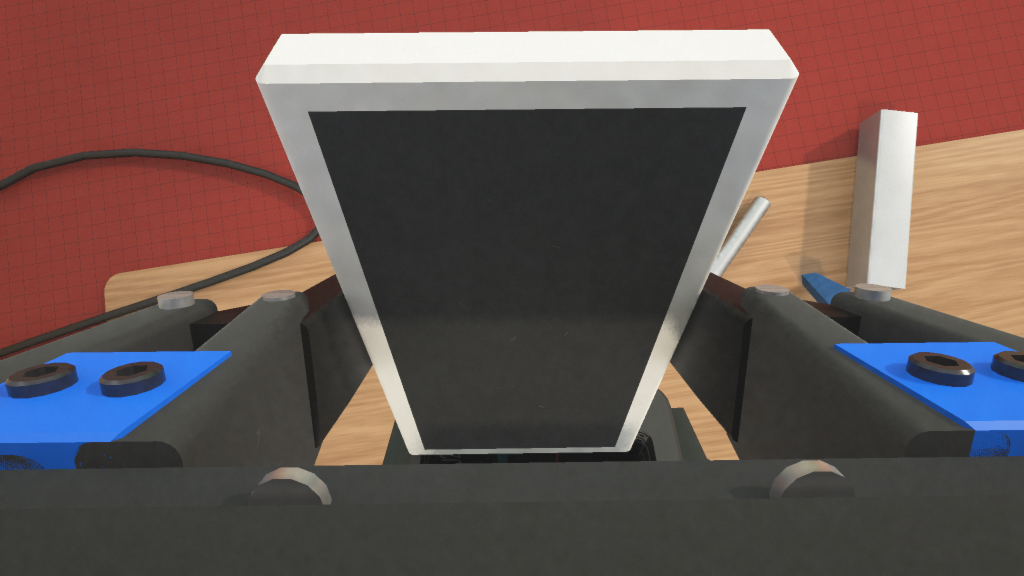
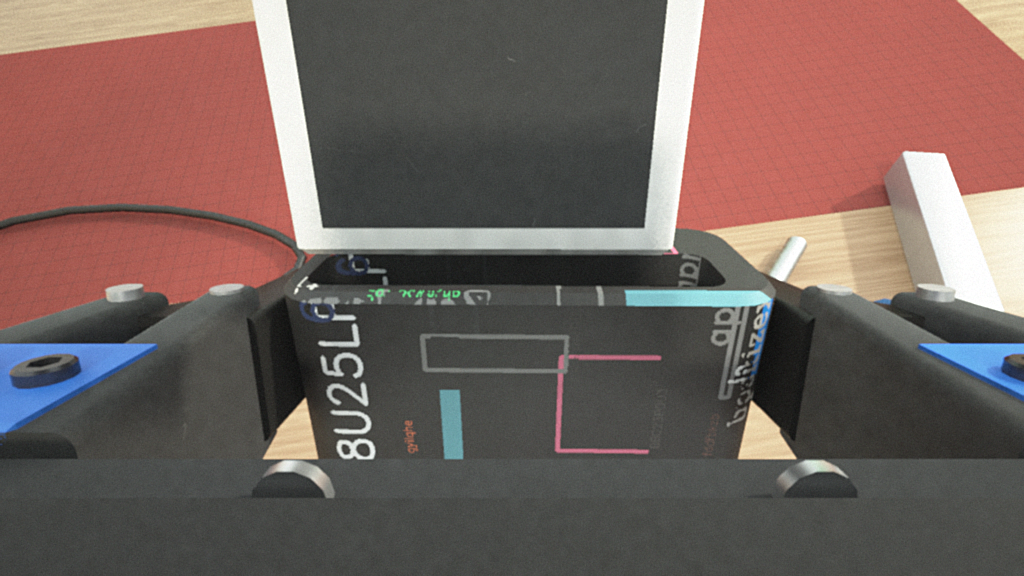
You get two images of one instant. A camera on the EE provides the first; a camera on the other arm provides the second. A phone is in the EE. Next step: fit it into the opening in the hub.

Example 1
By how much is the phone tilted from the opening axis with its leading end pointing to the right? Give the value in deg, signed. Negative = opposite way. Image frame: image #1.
0

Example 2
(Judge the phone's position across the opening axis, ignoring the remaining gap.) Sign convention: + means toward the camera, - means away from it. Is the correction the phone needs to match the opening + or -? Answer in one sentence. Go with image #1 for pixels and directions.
The correction is +.

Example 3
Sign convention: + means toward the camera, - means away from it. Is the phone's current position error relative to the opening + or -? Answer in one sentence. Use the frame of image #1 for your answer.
The error is -.

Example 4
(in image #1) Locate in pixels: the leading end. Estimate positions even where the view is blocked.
(519,437)

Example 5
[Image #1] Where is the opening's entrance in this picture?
(538,456)

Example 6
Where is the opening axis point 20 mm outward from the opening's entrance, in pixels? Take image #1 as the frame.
(541,426)

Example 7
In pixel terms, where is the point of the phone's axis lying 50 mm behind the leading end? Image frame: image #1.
(521,341)

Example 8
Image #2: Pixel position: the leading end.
(485,247)

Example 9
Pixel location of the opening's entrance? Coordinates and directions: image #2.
(515,268)

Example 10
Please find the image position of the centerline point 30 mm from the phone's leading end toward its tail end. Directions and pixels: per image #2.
(480,58)

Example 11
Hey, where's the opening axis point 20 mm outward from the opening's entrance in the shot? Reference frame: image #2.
(515,145)

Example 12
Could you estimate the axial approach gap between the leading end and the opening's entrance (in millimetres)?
2 mm

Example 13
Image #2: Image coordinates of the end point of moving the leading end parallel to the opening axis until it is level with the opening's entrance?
(485,257)

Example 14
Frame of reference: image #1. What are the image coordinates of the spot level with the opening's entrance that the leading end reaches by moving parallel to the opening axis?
(519,440)
